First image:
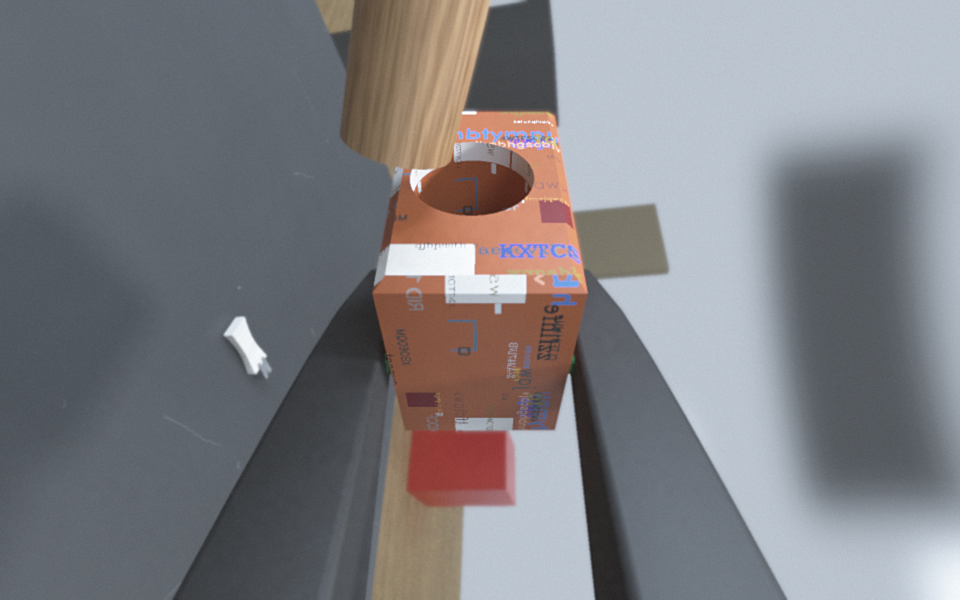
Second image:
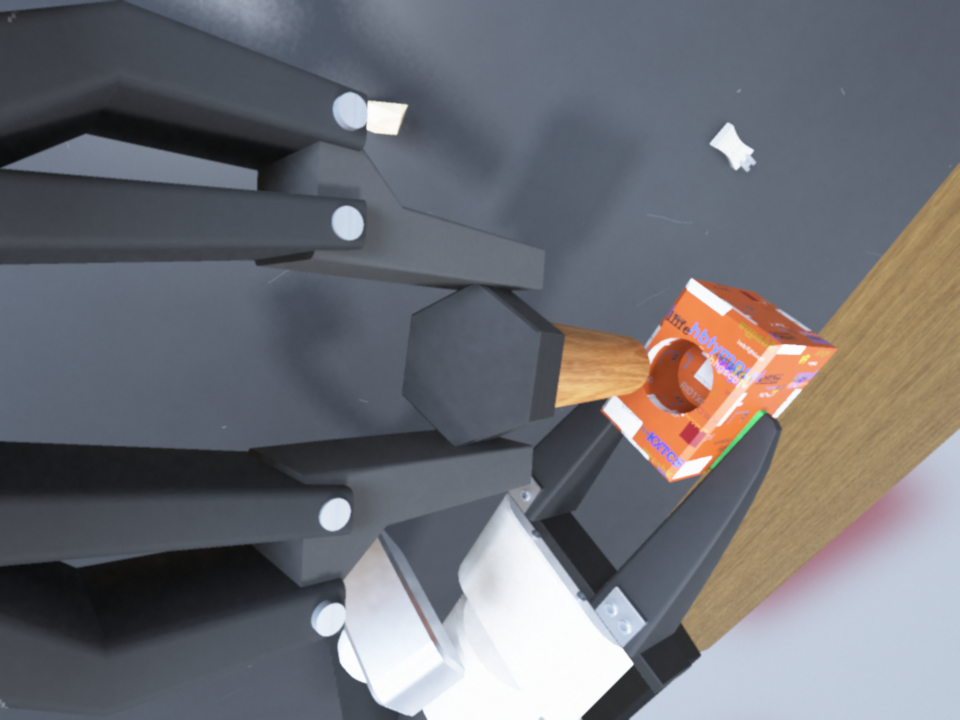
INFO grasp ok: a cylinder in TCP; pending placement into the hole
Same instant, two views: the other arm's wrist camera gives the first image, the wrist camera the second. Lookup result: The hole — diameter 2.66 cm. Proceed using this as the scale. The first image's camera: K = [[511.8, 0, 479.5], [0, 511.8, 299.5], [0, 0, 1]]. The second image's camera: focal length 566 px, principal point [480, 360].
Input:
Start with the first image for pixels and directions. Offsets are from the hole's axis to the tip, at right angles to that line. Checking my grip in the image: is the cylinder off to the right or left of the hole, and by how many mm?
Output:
Left, 14.6 mm
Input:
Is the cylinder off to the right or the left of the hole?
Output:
It's off to the left.
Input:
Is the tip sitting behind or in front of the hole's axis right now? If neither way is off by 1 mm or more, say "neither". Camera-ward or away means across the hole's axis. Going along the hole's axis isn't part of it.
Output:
In front
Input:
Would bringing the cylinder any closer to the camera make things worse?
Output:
Yes
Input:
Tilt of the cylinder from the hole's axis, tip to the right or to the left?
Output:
Left
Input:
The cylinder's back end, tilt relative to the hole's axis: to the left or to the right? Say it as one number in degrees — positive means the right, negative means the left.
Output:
+16
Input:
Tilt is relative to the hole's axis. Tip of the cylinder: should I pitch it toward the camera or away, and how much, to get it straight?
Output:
Away, 11°
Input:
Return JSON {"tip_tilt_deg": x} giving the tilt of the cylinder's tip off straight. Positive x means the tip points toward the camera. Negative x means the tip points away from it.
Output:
{"tip_tilt_deg": 11}
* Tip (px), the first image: [397, 144]
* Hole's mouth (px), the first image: [472, 176]
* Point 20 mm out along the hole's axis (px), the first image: [471, 85]
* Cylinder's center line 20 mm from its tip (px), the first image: [417, 30]
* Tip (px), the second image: [619, 364]
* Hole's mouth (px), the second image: [675, 376]
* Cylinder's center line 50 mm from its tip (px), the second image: [572, 365]
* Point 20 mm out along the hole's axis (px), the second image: [644, 376]
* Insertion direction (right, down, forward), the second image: [0.74, 0.01, 0.67]
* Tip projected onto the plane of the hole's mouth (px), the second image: [638, 365]
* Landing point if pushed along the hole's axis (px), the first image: [404, 194]
